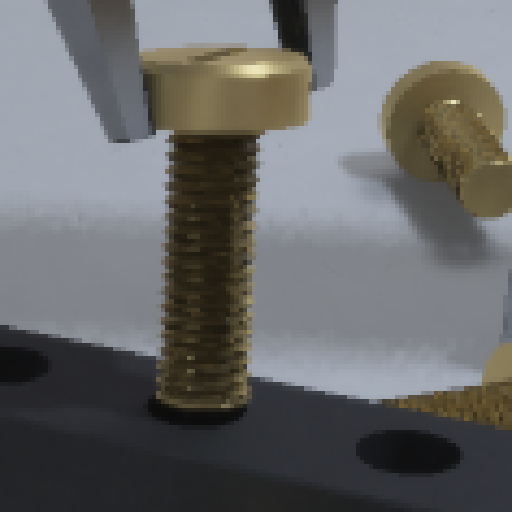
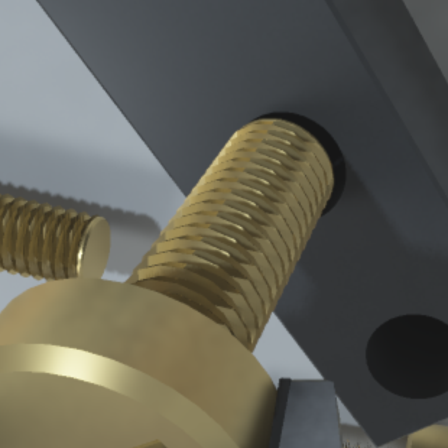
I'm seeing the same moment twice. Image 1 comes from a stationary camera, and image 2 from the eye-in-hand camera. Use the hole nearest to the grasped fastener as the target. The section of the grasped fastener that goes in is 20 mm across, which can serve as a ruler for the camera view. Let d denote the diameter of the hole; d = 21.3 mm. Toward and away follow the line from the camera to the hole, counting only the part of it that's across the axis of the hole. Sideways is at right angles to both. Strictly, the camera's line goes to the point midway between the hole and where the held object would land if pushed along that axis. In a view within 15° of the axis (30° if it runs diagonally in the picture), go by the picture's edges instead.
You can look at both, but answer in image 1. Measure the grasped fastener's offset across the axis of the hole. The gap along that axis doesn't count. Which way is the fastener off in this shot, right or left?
It's off to the right.
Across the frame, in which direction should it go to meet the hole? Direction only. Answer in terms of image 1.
left
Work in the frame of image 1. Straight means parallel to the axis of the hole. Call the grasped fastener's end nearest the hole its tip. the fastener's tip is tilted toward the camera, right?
yes
